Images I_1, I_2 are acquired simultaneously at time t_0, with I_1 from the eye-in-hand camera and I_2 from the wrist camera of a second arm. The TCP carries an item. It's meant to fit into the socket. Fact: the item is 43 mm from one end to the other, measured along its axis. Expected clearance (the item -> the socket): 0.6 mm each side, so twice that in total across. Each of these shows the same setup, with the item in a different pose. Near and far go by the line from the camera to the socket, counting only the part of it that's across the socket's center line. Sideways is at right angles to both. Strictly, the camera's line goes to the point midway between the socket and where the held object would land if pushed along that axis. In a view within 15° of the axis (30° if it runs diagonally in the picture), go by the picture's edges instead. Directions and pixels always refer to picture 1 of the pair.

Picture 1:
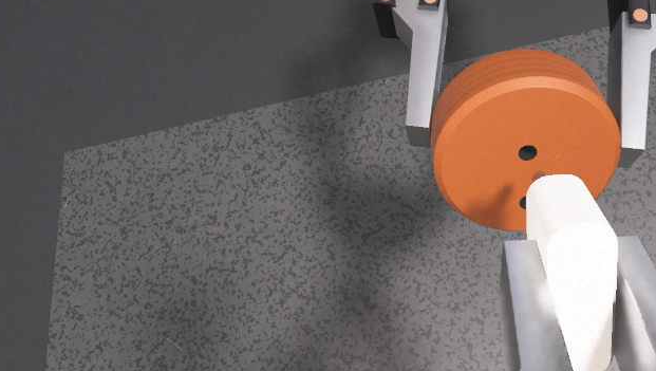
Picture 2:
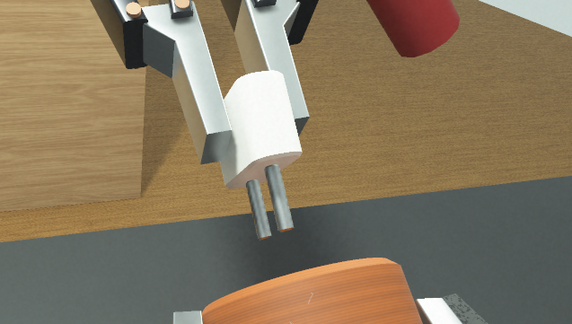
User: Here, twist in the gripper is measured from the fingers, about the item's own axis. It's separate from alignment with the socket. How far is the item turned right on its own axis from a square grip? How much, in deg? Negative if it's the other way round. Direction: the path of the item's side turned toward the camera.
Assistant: -4

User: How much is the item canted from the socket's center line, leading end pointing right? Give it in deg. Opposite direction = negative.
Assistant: -3

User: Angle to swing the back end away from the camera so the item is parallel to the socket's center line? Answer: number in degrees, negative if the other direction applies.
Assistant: 11

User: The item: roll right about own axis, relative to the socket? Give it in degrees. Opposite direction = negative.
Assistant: 2
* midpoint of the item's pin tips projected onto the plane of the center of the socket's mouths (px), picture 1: (528, 172)

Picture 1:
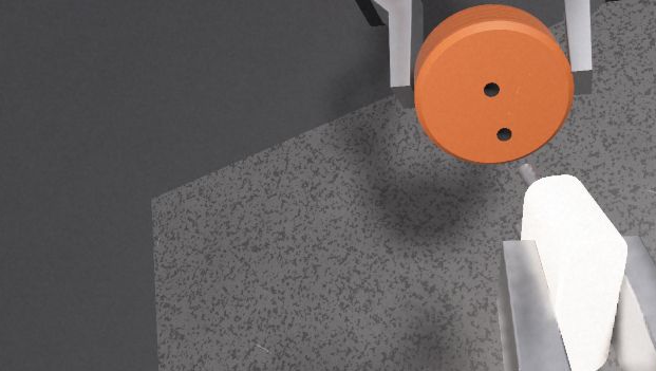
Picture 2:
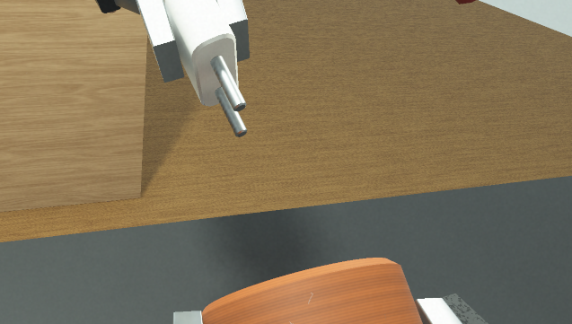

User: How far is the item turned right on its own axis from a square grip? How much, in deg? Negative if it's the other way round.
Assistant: 0

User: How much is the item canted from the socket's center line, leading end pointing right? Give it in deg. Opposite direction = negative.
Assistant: -9

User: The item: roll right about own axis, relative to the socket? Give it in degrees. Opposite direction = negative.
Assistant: 17
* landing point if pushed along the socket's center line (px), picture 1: (496, 107)

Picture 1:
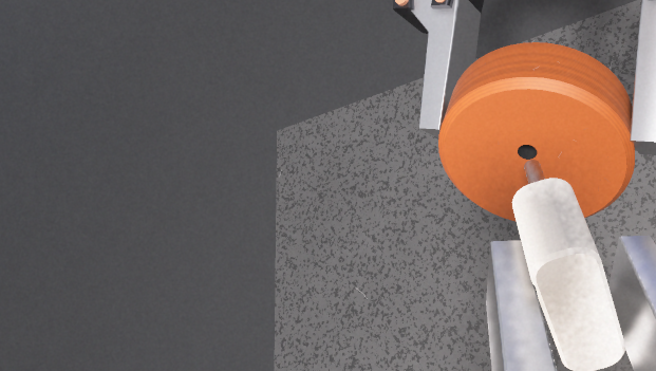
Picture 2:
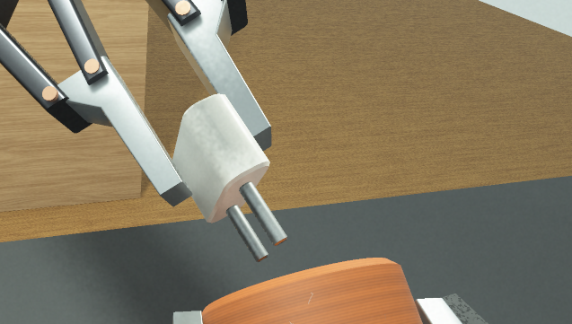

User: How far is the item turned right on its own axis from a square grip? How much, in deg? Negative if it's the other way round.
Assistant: -19

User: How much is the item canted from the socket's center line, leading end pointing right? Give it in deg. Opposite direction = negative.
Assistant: -16

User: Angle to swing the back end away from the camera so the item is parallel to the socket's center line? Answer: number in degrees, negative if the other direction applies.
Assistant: 7

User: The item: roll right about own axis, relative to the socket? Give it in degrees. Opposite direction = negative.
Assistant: 3
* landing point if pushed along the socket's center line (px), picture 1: (543, 162)

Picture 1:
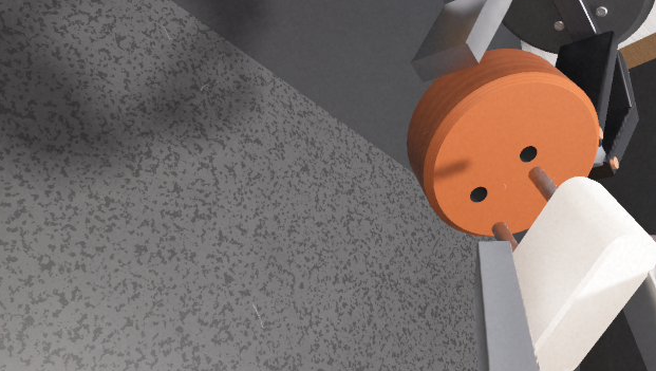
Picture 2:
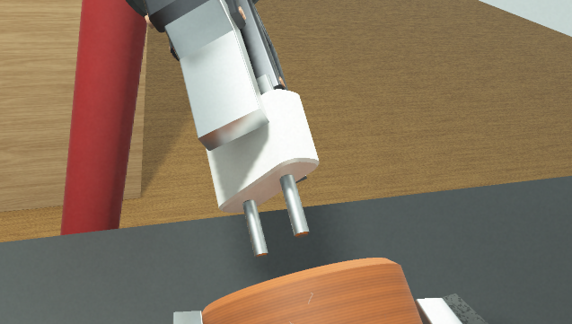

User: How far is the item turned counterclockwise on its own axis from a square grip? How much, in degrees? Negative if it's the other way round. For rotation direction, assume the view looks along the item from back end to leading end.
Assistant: -31

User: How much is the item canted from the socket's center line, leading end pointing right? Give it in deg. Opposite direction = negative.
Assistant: 1

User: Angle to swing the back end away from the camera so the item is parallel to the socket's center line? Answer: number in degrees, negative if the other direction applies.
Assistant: 3

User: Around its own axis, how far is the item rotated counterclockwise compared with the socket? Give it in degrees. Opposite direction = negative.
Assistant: 22
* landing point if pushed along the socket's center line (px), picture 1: (496, 173)
